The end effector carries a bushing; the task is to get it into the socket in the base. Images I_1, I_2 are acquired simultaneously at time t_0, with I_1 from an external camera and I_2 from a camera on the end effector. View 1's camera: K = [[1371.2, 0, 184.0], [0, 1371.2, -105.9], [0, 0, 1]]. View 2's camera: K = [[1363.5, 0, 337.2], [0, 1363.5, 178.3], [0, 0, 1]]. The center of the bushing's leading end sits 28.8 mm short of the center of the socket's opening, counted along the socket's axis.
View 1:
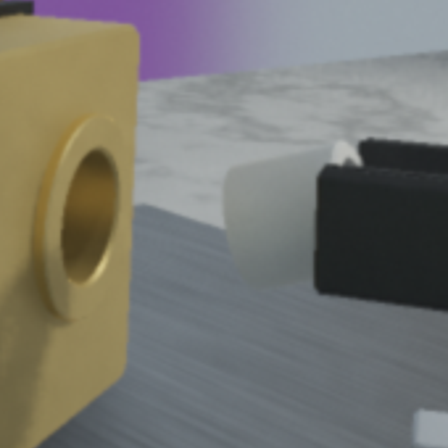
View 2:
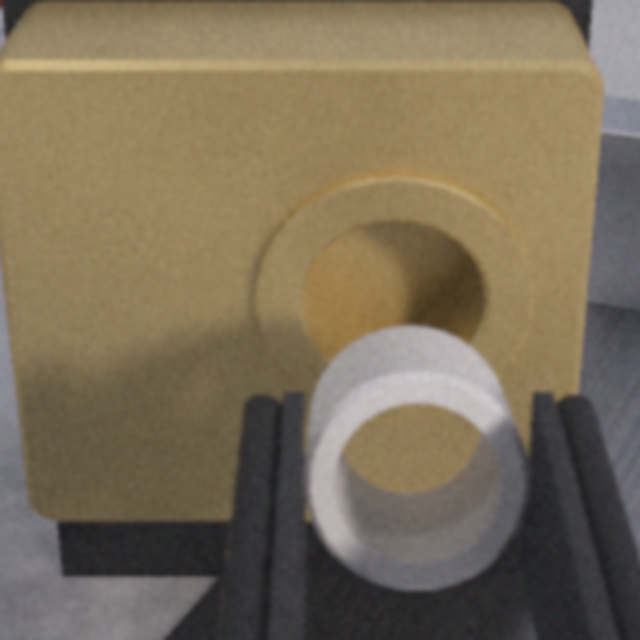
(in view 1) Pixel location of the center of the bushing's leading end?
[248, 226]
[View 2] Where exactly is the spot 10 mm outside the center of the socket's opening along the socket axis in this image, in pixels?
[397, 346]
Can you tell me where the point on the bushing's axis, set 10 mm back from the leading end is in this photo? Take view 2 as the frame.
[412, 452]
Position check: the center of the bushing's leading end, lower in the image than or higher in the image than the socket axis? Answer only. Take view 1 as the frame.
Higher
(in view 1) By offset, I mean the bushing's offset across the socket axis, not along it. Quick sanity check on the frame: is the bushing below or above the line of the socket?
Above
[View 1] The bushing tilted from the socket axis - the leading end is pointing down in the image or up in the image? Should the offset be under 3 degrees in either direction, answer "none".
Down
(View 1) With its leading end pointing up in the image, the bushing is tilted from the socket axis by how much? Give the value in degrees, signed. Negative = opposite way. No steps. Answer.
-17
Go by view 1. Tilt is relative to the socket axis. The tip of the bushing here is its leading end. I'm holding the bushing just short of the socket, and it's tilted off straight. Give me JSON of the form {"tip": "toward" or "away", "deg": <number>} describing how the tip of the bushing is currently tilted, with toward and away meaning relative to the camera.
{"tip": "away", "deg": 5}
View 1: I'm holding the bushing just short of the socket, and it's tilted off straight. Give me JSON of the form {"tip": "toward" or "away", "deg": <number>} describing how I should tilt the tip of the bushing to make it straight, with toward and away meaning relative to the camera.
{"tip": "toward", "deg": 5}
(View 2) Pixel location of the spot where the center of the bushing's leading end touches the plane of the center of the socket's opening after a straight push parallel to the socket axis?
[397, 291]
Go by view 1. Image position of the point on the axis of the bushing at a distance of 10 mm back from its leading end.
[304, 215]
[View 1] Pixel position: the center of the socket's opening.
[91, 216]
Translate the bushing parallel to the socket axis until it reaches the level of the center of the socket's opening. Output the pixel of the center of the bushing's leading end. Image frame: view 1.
[93, 205]
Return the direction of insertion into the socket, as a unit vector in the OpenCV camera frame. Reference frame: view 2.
[0.00, -0.42, 0.91]
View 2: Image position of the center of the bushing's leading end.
[408, 422]
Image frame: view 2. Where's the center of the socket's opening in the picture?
[394, 305]
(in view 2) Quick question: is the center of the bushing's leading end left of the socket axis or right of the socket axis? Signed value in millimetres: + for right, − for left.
0.5
